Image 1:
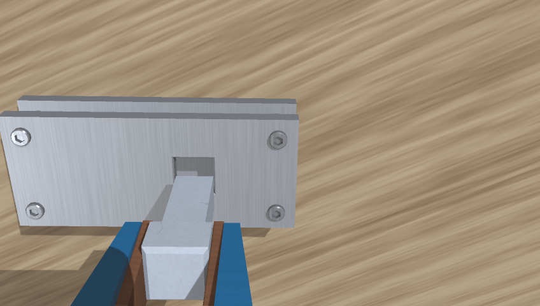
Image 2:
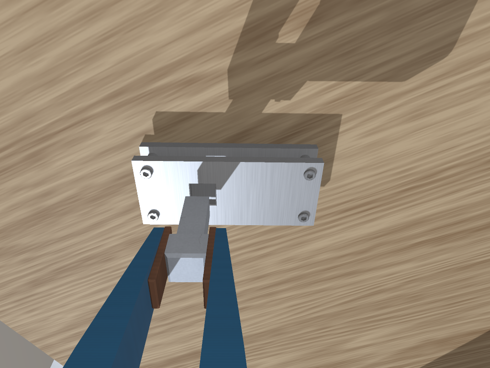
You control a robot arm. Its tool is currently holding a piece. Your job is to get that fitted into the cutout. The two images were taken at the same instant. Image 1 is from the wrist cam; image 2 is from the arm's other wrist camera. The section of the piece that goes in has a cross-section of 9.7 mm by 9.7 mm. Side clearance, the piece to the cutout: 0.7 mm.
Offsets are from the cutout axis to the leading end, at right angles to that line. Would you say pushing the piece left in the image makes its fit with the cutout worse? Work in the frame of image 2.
Yes
